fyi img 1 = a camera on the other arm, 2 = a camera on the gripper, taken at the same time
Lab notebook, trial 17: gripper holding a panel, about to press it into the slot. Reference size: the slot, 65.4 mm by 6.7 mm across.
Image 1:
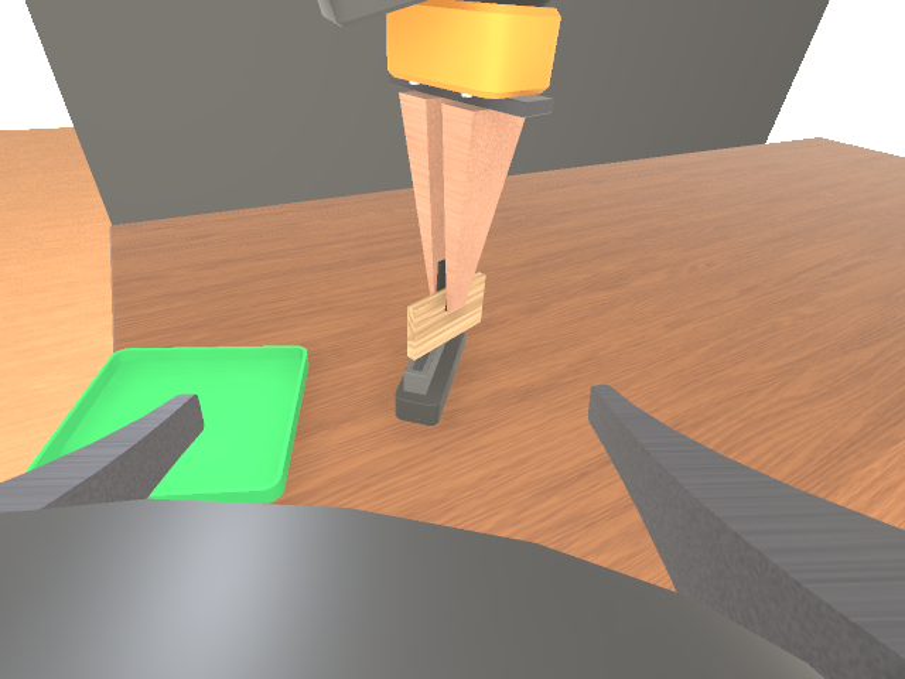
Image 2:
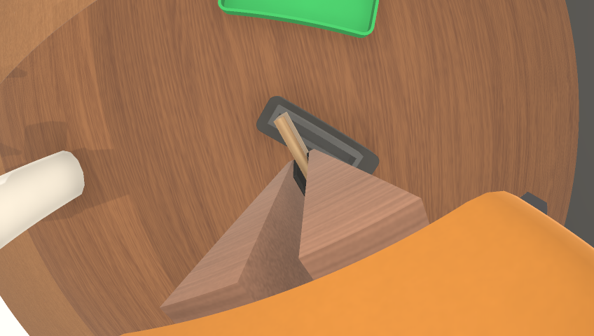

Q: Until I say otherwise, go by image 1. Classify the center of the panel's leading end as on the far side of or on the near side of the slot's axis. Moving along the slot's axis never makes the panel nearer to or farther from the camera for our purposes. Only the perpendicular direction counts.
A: Near side

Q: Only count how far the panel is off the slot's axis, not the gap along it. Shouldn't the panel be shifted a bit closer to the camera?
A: No

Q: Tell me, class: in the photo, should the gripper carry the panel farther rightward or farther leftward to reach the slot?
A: It should carry it farther leftward.

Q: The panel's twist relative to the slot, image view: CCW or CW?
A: CW

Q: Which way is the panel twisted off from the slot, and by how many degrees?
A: Clockwise, 31°
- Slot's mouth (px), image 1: (429, 341)
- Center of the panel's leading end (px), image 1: (446, 338)
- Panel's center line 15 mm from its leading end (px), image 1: (447, 319)
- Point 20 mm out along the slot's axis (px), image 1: (430, 317)
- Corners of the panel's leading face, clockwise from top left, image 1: (407, 356), (474, 318), (480, 321), (414, 360)
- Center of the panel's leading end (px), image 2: (305, 154)
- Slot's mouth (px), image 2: (316, 140)
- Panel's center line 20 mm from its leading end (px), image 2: (306, 162)
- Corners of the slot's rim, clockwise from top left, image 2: (279, 113), (356, 158), (351, 166), (274, 121)
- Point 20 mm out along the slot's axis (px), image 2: (319, 145)
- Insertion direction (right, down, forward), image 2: [0.00, -0.29, 0.96]
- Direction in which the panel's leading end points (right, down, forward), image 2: [0.00, -0.27, 0.96]
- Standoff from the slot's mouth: 7.6 mm
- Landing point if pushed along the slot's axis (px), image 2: (304, 152)
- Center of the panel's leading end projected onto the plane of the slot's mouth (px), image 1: (445, 346)

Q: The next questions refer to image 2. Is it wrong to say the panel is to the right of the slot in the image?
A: Yes

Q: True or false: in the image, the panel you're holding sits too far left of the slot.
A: True

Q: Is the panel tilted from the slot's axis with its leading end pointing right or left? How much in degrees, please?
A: 0°
